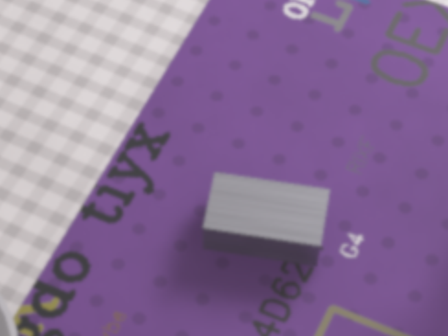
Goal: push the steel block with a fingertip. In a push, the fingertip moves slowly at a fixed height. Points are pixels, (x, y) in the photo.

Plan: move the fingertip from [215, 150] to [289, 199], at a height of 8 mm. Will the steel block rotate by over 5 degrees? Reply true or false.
true
